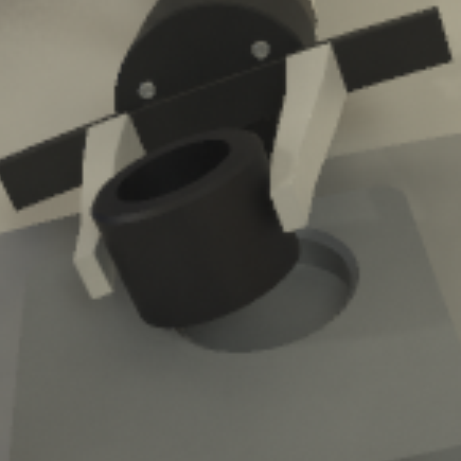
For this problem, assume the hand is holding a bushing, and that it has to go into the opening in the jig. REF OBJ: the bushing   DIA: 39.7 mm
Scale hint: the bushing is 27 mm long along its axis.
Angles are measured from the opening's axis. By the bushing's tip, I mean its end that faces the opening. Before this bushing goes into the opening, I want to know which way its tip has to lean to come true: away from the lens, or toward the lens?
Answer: Away from the lens
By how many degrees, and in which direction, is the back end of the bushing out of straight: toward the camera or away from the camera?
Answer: 11°, away from the camera
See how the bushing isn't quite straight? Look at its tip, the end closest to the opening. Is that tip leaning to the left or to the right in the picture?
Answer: Right
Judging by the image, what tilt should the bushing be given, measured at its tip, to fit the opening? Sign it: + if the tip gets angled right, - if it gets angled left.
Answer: -8°
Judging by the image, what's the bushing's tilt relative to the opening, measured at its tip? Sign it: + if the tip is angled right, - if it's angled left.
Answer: 8°
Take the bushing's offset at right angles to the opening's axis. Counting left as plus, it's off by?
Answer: 8.9 mm
